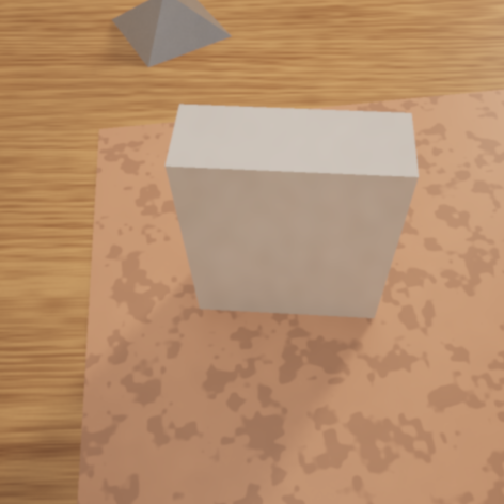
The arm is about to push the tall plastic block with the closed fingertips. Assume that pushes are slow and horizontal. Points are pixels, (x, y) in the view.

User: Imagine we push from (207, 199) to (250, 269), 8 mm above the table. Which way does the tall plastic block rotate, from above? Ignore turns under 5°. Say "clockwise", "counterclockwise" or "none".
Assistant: counterclockwise
